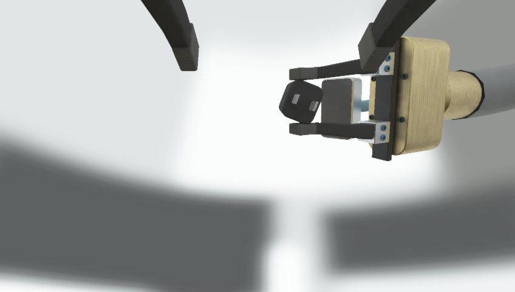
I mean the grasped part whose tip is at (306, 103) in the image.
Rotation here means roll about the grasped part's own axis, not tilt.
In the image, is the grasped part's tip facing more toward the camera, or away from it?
Toward

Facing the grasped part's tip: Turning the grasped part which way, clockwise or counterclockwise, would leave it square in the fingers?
Counterclockwise
